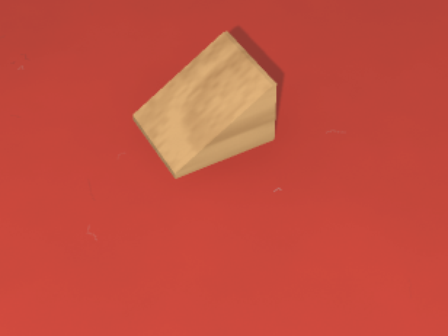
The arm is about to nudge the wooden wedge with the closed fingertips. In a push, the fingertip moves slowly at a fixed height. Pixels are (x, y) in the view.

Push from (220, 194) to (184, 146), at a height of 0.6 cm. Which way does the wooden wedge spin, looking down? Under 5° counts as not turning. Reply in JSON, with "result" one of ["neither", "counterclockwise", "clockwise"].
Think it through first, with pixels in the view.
In the view, it goes mostly up.
The center of mass is at (215, 106). Projected to the push's height, it's at (216, 114).
The push's line passes left of the center of mass.
Pushing up, left of the center of mass, turns it clockwise.
Answer: {"result": "clockwise"}
